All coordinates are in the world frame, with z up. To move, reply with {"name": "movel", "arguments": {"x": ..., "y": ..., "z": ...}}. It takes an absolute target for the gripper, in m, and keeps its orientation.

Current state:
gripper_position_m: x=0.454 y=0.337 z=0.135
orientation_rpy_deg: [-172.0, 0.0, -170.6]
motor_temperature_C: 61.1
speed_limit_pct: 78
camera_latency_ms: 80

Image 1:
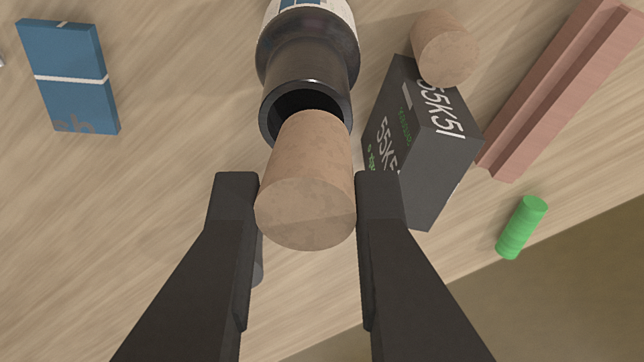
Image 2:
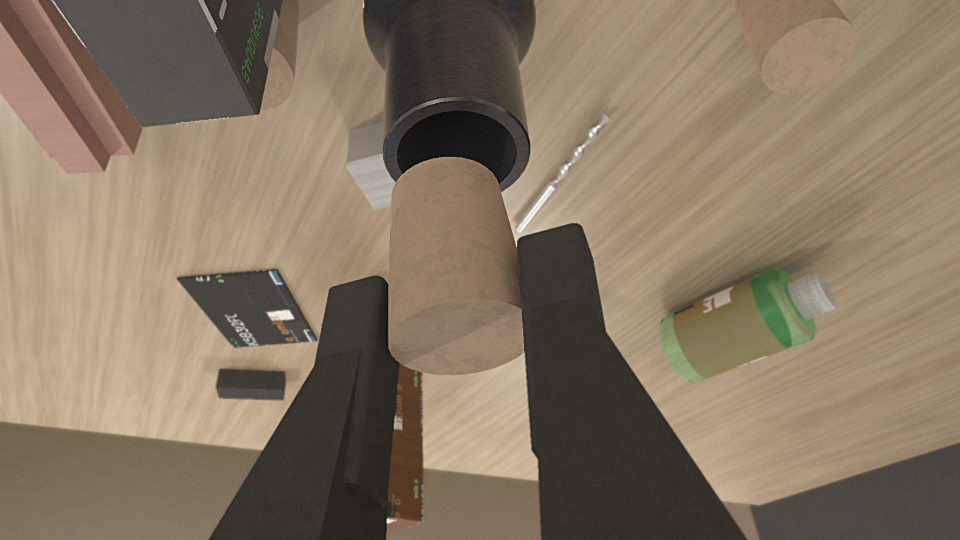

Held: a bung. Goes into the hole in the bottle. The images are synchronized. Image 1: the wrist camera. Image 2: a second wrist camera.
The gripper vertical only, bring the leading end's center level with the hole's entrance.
{"name": "movel", "arguments": {"x": 0.454, "y": 0.337, "z": 0.127}}

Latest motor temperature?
61.1 C
